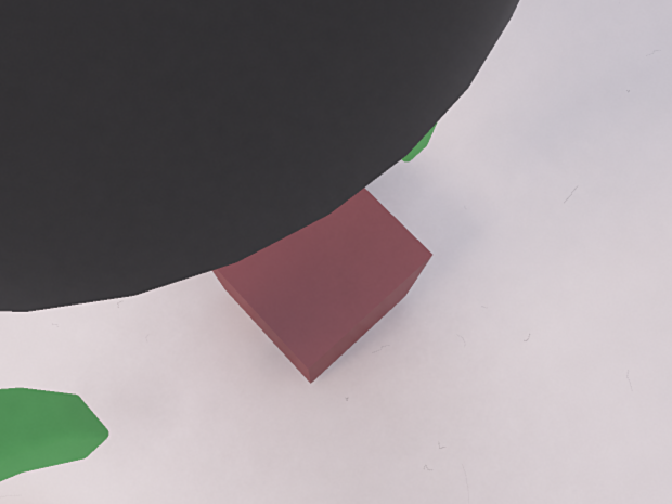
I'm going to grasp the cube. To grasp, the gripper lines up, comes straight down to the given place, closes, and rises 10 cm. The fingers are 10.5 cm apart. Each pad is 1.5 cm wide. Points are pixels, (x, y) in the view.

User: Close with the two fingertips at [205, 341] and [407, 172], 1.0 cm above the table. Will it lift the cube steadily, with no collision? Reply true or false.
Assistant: true
